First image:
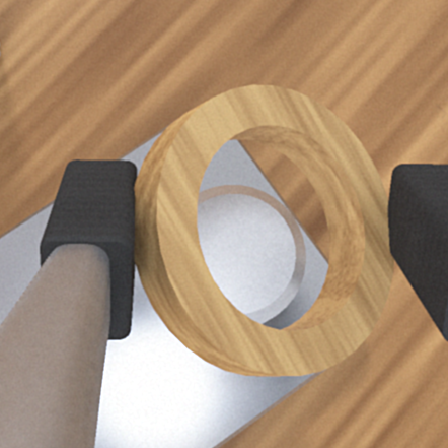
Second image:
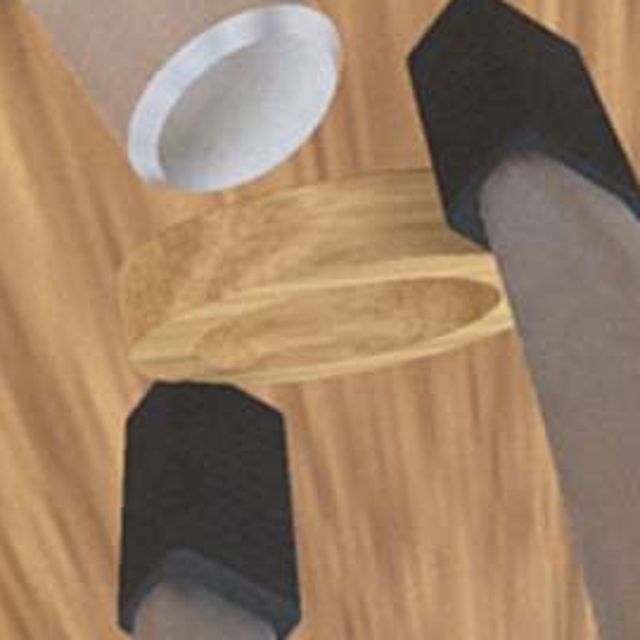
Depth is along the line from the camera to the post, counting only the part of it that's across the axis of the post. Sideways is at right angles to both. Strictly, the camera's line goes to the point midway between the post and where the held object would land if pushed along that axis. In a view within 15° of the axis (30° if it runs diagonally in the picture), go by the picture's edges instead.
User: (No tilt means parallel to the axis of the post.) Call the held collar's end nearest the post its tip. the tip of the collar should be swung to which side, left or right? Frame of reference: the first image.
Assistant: right

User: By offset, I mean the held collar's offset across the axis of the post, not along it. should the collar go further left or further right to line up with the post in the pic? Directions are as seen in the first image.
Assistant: further left

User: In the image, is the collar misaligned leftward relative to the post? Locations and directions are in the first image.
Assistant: No

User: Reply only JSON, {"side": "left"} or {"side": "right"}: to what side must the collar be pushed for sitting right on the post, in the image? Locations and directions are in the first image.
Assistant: {"side": "left"}
